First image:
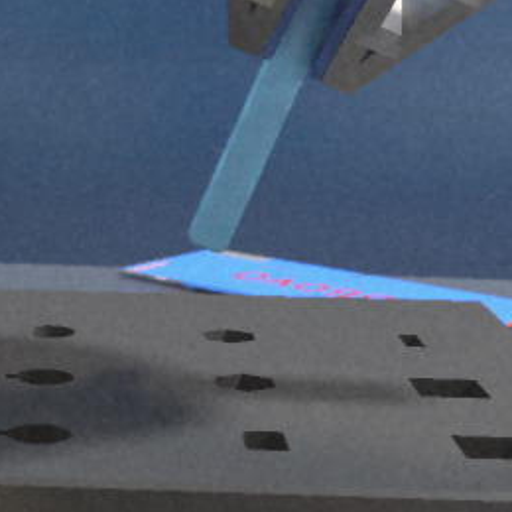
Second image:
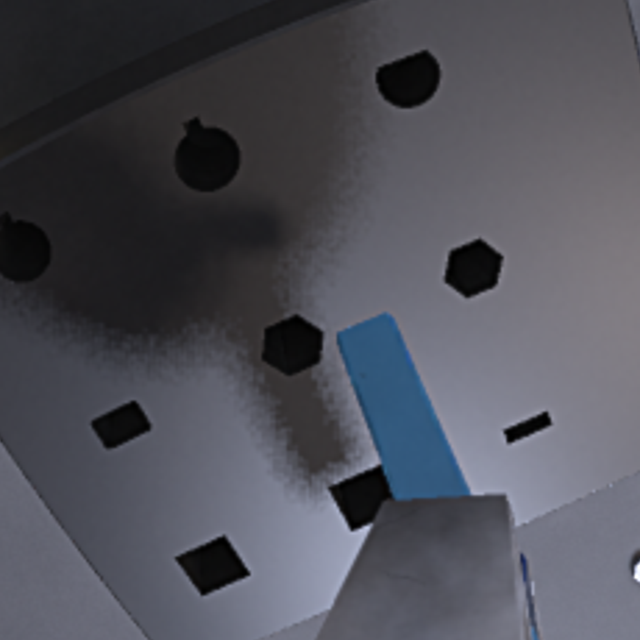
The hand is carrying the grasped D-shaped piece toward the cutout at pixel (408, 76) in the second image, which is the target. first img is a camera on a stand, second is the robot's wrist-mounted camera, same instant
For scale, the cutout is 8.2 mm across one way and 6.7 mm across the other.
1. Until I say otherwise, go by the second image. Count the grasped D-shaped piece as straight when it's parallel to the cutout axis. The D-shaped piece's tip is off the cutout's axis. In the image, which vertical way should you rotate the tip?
Down
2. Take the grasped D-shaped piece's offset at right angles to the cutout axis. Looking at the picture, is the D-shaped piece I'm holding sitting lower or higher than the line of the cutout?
lower
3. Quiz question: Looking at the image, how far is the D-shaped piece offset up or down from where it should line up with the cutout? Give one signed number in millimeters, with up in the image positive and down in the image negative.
-25 mm
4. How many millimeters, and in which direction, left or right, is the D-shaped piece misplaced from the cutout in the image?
10 mm, left
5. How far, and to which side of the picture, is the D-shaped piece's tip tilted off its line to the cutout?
5.1° to the left
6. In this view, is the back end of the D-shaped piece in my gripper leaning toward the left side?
No
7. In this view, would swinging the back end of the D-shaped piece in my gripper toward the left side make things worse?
No
